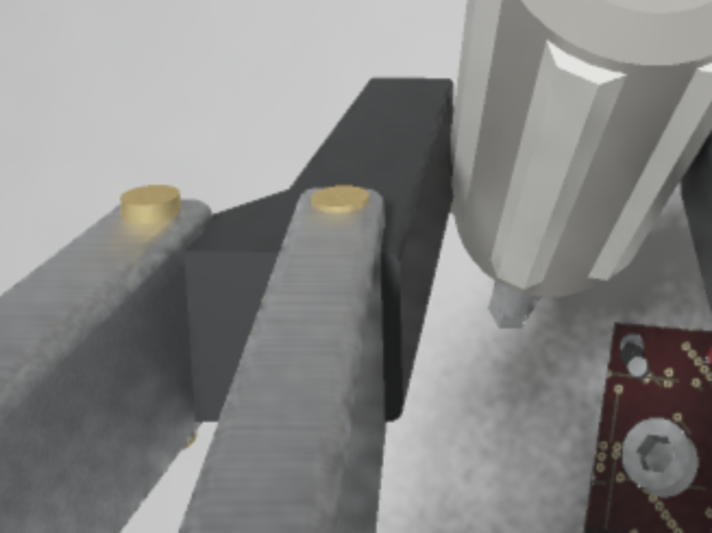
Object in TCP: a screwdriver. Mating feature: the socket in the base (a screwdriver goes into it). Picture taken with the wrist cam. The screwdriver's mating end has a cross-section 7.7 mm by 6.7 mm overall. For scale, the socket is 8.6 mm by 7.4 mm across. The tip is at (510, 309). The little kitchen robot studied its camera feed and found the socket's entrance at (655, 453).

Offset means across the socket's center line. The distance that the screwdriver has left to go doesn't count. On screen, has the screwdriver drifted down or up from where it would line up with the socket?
Up
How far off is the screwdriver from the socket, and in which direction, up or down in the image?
11.3 mm up
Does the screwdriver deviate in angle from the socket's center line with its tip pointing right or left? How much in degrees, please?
22° left
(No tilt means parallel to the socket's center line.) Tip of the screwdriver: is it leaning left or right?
Left.
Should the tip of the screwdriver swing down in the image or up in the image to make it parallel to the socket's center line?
Down
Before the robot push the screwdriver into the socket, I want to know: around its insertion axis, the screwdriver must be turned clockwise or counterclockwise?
Clockwise
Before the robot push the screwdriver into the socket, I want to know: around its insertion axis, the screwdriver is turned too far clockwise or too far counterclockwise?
Too far counterclockwise
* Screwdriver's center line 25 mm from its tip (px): (524, 269)
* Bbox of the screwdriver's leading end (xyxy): [492, 292, 528, 326]
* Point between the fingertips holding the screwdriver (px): (568, 139)
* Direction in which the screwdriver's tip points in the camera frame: [-0.14, 0.44, 0.89]
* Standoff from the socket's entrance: 7.15 cm
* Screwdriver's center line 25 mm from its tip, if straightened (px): (461, 263)
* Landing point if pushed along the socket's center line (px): (608, 401)
